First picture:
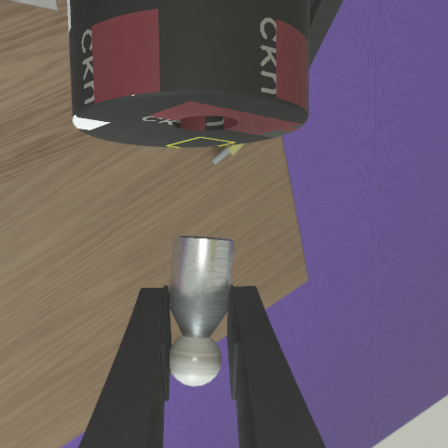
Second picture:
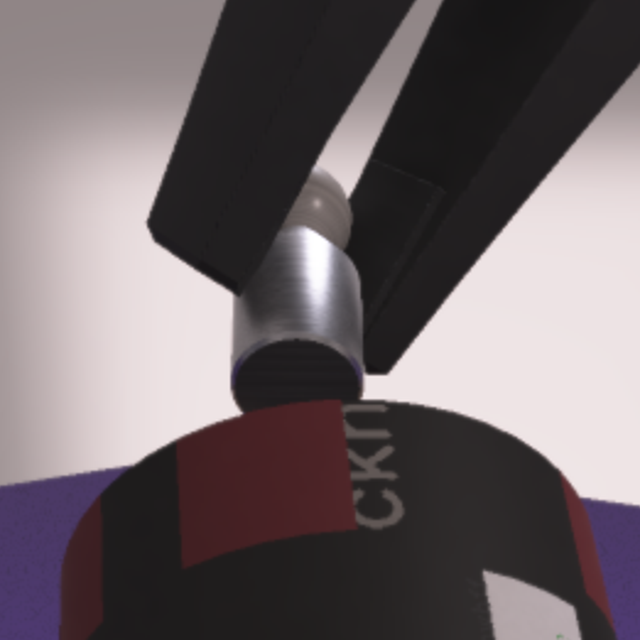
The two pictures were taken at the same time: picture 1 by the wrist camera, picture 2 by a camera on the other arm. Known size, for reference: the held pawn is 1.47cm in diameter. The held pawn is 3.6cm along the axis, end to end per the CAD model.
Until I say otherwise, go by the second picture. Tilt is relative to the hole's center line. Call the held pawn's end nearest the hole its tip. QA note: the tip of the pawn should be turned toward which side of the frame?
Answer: Right
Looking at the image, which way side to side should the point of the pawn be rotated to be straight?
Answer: Right
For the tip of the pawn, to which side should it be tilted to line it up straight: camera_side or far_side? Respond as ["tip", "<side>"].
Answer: ["tip", "far_side"]
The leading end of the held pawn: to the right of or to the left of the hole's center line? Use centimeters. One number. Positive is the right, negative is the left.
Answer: 0.0
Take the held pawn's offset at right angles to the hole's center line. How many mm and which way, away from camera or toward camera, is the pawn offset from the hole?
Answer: 2 mm away from the camera.
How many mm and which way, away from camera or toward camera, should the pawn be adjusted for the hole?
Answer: 2 mm toward the camera.
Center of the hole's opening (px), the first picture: (205, 123)
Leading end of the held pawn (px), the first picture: (203, 237)
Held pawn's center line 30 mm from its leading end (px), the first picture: (194, 361)
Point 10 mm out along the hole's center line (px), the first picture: (206, 168)
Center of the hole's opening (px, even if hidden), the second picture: (319, 565)
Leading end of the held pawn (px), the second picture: (297, 389)
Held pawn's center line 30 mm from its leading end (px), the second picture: (296, 217)
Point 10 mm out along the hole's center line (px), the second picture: (311, 489)
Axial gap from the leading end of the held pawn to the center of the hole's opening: 2.6 cm
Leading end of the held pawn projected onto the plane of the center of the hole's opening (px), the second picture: (317, 575)
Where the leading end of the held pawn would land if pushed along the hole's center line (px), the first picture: (201, 125)
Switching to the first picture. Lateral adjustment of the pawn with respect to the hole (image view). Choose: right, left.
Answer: Right
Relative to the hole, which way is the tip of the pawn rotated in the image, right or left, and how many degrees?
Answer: Right, 5 degrees
